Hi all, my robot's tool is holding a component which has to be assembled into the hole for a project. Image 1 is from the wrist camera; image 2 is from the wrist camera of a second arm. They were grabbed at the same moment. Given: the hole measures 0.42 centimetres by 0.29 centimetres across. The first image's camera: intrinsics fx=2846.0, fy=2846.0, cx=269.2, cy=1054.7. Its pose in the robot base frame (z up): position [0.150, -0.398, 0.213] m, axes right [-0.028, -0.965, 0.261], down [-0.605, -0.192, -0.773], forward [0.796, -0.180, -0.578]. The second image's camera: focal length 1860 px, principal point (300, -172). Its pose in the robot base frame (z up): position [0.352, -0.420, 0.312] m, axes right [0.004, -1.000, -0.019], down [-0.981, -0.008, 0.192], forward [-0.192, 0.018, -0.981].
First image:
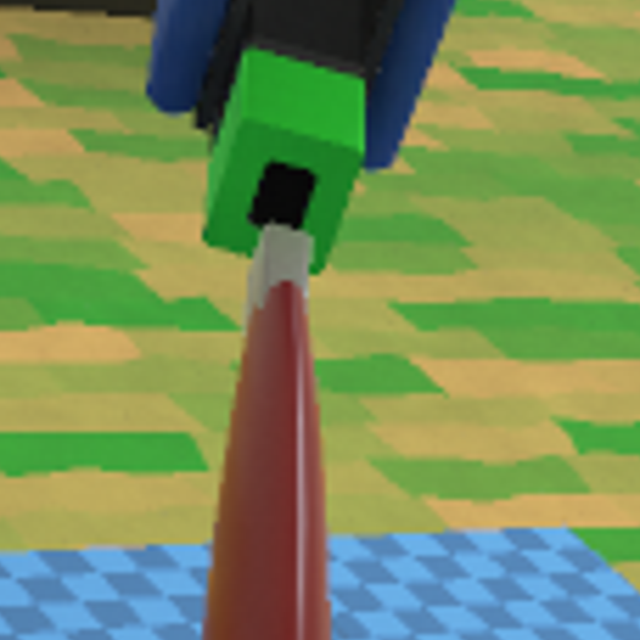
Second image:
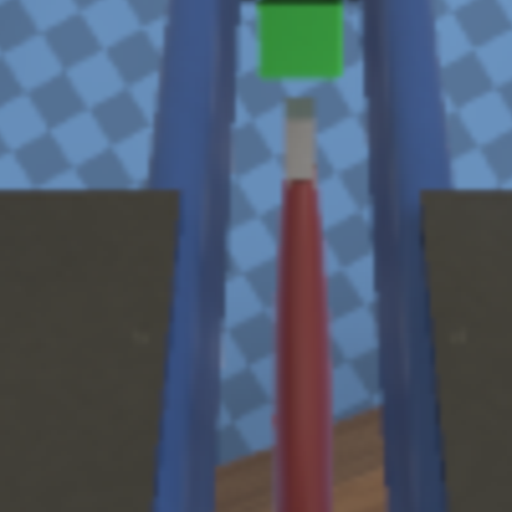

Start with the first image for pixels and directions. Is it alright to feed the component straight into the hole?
Yes. It's lined up and straight, so push it straight in.

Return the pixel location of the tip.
(278, 255)

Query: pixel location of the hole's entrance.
(282, 198)

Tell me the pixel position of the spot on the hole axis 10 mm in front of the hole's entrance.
(276, 307)

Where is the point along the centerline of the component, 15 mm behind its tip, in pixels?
(272, 431)

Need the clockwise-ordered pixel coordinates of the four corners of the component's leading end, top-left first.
(265, 219), (312, 232), (291, 291), (245, 278)

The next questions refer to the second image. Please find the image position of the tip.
(299, 107)

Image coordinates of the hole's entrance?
(300, 52)

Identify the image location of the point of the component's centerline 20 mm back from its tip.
(301, 294)

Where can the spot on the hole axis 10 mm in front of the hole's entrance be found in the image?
(300, 150)

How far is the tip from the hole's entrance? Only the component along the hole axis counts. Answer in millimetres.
6 mm

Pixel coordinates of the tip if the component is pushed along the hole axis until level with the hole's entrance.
(299, 52)

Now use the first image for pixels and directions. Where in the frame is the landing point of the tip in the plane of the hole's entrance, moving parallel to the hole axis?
(281, 197)

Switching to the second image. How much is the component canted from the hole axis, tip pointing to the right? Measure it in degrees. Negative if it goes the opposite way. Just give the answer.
0
